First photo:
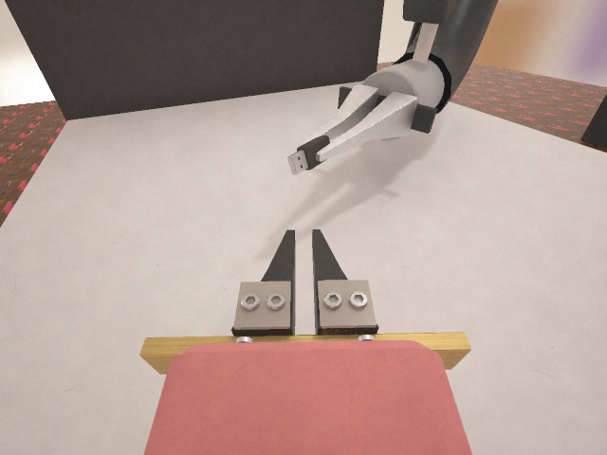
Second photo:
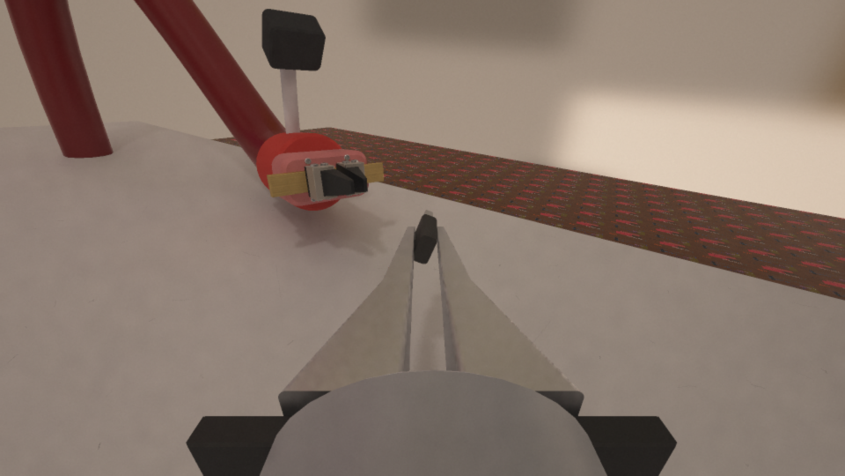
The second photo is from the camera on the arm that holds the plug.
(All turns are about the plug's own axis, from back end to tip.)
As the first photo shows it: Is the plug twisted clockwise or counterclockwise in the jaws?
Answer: Counterclockwise
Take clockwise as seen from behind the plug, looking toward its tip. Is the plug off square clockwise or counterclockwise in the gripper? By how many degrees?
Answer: Clockwise, 22°
